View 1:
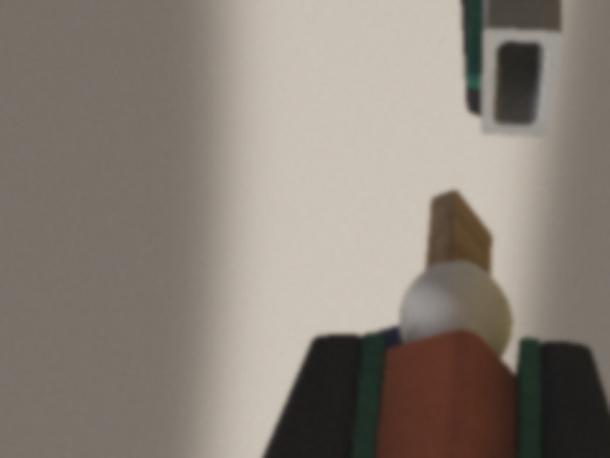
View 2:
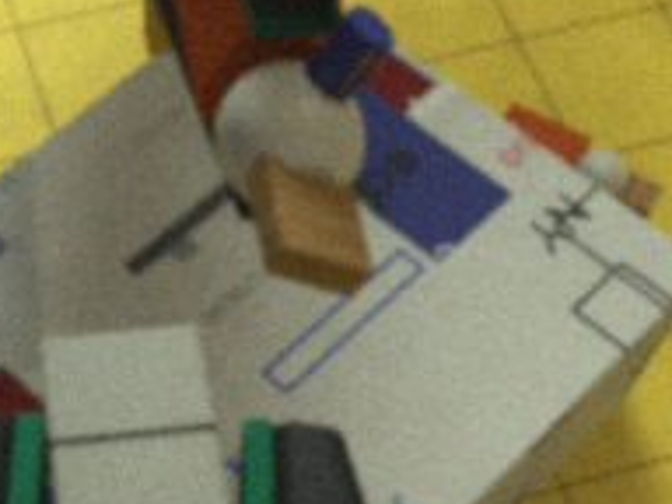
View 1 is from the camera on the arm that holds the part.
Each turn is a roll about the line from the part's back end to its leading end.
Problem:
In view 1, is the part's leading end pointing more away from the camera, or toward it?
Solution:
Away
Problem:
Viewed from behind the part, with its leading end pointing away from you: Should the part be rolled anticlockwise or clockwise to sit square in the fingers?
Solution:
Clockwise
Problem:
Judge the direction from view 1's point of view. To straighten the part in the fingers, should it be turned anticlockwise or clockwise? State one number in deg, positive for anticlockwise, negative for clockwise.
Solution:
-30
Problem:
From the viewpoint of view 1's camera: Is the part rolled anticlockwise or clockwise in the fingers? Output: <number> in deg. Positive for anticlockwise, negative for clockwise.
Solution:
30
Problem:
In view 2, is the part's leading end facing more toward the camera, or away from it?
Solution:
Toward
